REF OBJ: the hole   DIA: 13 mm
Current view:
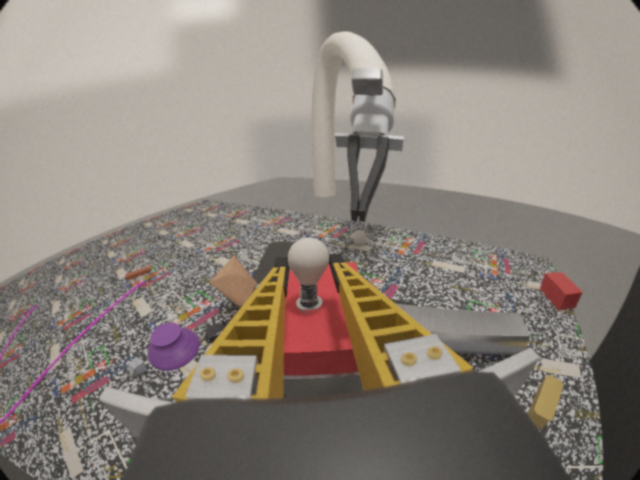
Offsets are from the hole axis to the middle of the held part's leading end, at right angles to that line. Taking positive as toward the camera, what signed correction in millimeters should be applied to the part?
-5.3 mm
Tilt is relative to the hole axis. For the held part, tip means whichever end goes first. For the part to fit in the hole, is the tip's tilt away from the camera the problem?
No
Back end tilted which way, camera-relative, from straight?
Away from the camera.
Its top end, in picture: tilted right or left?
right
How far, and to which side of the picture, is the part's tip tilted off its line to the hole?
5° to the left
